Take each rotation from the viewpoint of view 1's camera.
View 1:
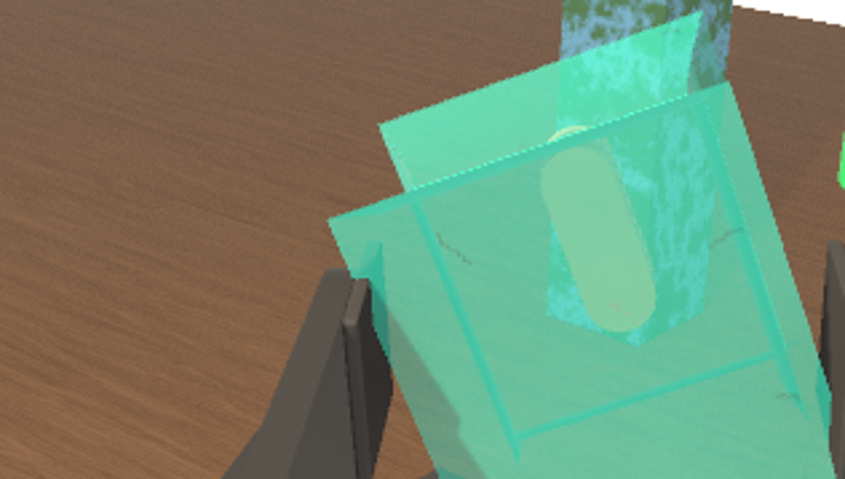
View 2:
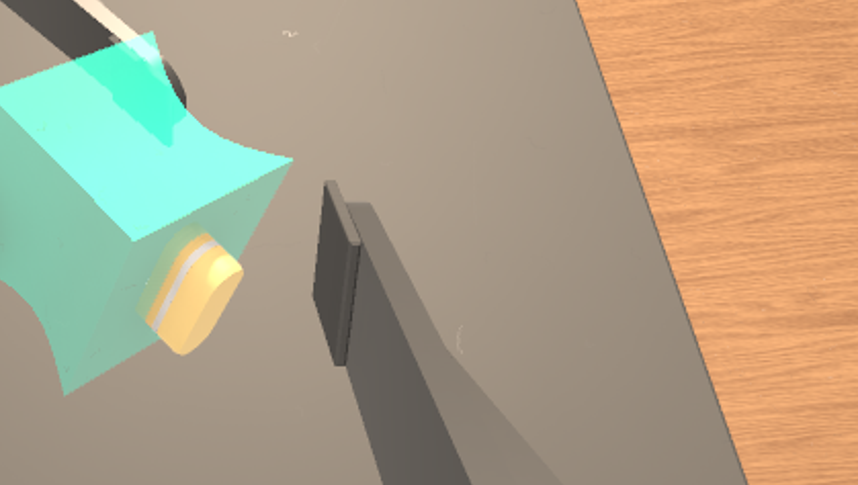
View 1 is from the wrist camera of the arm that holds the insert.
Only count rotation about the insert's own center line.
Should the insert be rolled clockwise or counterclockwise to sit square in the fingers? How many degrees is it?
19° clockwise
